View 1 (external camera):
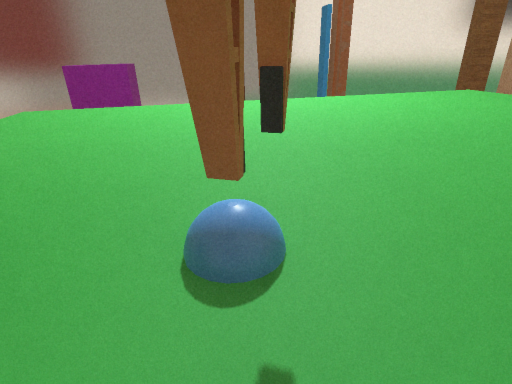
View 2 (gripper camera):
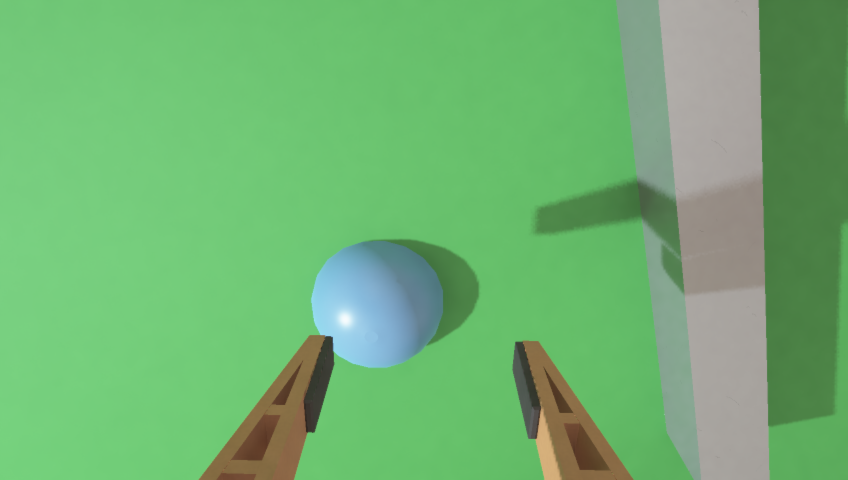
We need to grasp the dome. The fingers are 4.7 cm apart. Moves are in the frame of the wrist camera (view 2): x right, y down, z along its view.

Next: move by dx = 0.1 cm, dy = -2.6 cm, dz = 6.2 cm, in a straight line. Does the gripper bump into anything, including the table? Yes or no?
Yes

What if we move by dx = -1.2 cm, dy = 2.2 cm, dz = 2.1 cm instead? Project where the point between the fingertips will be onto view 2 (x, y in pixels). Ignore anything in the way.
(385, 409)

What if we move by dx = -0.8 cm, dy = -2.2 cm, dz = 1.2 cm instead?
(394, 266)
